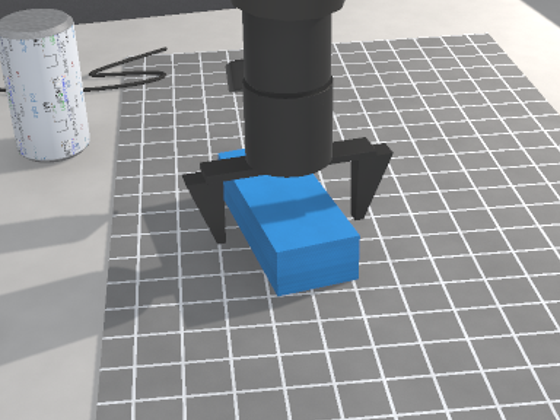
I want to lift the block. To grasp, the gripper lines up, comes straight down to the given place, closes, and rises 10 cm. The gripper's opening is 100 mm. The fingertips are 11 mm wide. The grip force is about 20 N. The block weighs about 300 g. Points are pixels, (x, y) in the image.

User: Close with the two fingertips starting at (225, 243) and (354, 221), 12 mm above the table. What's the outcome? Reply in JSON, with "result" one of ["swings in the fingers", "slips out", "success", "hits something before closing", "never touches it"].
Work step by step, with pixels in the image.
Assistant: Way in: clear.
The fingers overlap it by 25 mm from their tips.
Width at the pads: 60 mm
Once gripped, the pads press on it head-on.
Weight: about 300 g
Center of mass: (283, 212), 20 mm horizontally from the middle of where it's gripped
The pads can hold that.
Answer: {"result": "success"}
